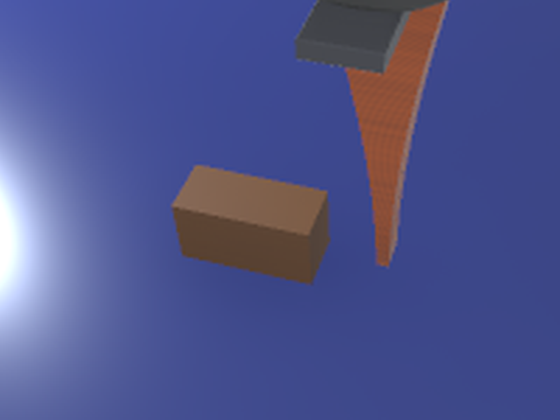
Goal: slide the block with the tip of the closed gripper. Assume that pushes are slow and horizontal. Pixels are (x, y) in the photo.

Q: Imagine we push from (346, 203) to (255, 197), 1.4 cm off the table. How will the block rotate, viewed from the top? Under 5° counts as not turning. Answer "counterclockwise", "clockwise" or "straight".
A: straight
